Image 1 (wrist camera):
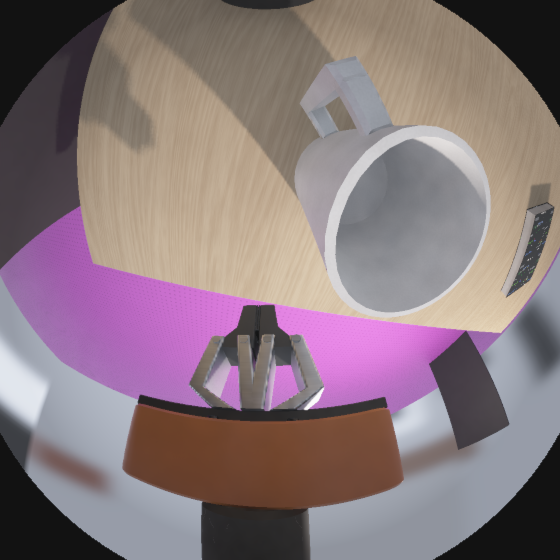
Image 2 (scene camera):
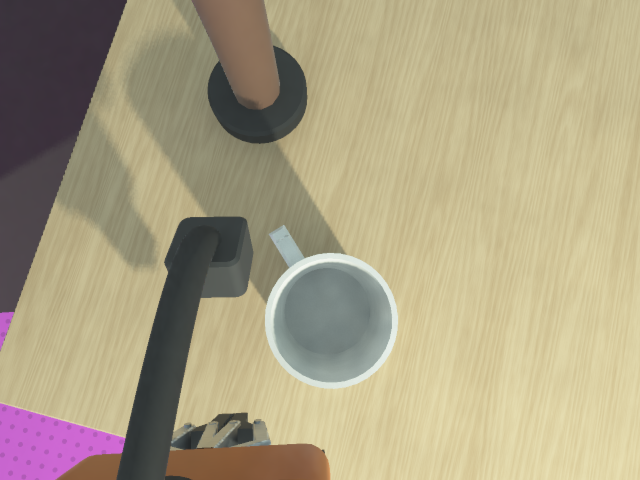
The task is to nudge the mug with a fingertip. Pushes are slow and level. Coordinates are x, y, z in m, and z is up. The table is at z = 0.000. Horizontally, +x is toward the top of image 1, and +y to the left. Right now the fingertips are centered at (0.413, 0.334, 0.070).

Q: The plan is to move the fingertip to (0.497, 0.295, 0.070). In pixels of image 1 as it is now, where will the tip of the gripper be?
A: (339, 184)

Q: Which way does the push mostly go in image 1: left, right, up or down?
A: up

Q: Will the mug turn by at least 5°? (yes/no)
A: yes
